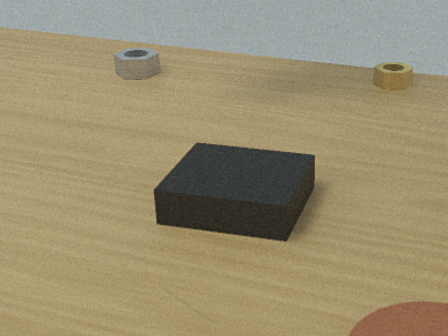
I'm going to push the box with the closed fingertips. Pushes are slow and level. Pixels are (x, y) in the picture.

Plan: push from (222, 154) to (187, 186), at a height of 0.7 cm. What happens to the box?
It slides, and turns counterclockwise by about 35° (seen from above).
